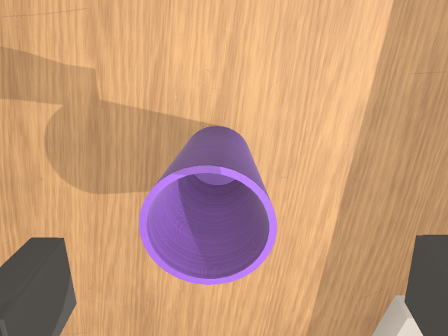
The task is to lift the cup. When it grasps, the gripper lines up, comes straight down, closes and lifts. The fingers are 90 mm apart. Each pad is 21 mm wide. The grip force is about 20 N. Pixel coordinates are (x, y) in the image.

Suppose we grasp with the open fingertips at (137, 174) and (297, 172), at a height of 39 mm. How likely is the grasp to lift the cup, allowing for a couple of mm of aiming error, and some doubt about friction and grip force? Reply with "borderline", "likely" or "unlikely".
likely
